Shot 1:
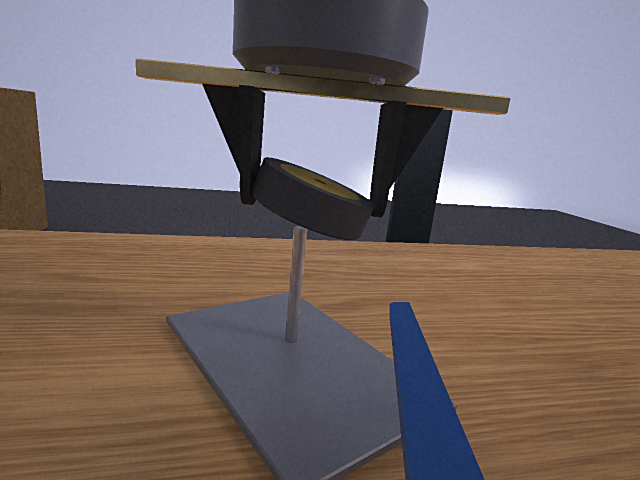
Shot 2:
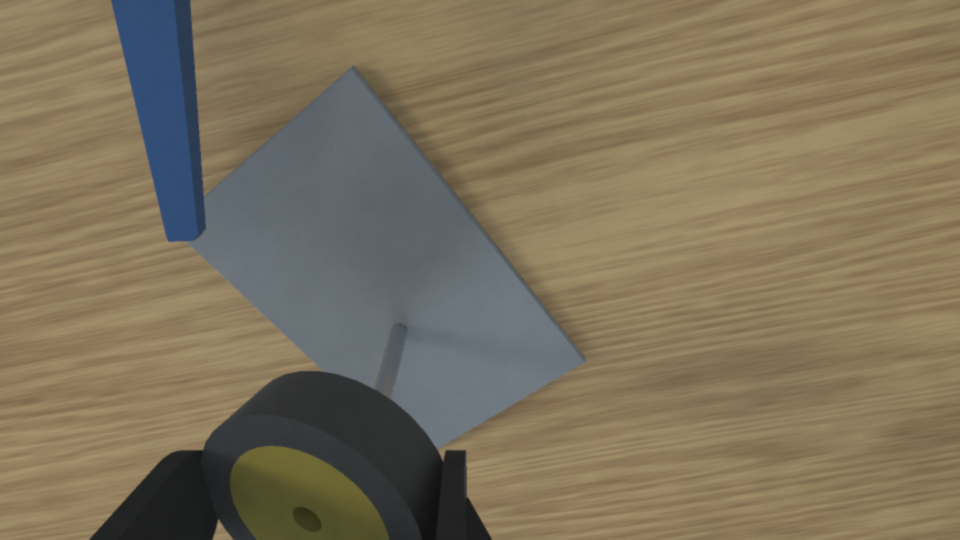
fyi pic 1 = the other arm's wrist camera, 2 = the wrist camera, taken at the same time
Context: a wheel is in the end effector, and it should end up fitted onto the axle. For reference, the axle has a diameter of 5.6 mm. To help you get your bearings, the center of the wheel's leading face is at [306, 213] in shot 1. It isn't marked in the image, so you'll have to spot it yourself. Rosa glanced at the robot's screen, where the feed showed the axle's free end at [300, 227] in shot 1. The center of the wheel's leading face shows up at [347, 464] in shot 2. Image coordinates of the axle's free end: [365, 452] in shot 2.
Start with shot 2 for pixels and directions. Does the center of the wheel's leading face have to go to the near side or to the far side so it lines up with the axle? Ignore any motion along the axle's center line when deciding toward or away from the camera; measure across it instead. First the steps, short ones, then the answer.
Shot 2: leading end at [347, 464], axle at [365, 452]
Shot 1: leading end at [306, 213], axle at [300, 227]
Let g be the gap along the axis, d the offset away from shot 2's camera, and s the offset to the right in shot 2
s ≈ -2.9 mm
In shot 2 it looks 3.0 mm out along the axis: 0.71 g + 0.7 d + 0.01 s = 3.0
In shot 1 it looks 5.8 mm out along the axis: 0.97 g + 0.23 d + 0.08 s = 5.8
Solving: g = 6.8 mm, d = -2.6 mm
Final answer: Far side
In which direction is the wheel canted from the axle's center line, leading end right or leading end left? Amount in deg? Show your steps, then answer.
Leading end at [347, 464]
10 mm back along its center line: [319, 502]
If it were straight, that would be at [334, 504]
The difference has a component of 15.4 px left
At about 5.36 px/mm, that's 15.4 / 5.36 = 2.9 mm
Its back end leans asin(2.9 / 10) = 17° that way, so its leading end points right
Final answer: Right, 17°
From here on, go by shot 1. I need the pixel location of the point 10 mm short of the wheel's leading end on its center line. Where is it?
[316, 190]
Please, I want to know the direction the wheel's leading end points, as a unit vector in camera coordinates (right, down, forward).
[-0.39, 0.88, 0.26]
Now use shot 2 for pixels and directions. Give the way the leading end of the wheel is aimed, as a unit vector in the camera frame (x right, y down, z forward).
[0.30, -0.39, 0.87]
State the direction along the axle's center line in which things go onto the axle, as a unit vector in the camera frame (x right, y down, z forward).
[0.00, -0.41, 0.91]
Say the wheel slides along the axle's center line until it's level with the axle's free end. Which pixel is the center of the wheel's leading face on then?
[354, 440]
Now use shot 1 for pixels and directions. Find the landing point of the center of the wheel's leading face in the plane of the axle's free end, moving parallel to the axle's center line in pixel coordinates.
[305, 230]
